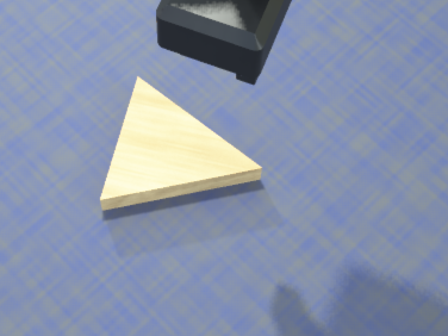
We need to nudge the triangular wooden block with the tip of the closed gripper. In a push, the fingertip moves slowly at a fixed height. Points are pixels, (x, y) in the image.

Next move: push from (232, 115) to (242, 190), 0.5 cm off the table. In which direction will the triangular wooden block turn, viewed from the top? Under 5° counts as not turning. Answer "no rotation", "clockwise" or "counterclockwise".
clockwise
